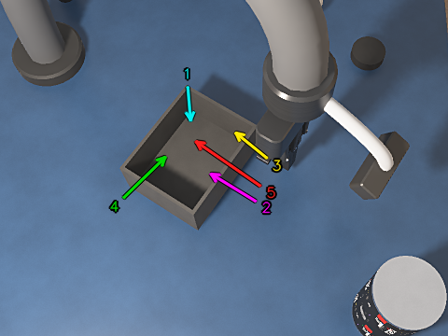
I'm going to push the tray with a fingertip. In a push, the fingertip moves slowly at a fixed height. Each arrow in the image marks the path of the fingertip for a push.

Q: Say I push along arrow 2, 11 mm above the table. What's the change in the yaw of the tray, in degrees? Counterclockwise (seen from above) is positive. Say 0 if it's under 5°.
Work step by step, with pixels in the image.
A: The push goes from (255, 201) to (211, 174).
In the image, it goes mostly left.
The center of mass is at (192, 159).
The push's line passes through the center of mass.
Pushing left, through the center of mass, slides it with almost no turn.
Answer: 0
